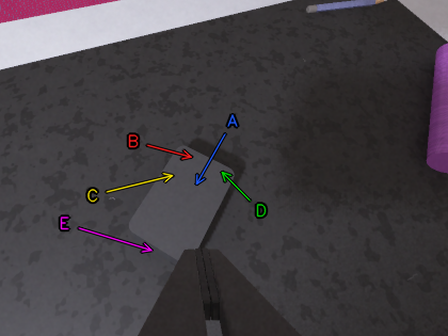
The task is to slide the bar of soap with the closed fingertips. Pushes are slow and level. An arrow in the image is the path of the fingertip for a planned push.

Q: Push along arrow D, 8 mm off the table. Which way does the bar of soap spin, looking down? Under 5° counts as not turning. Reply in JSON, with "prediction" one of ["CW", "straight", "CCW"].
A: {"prediction": "CCW"}
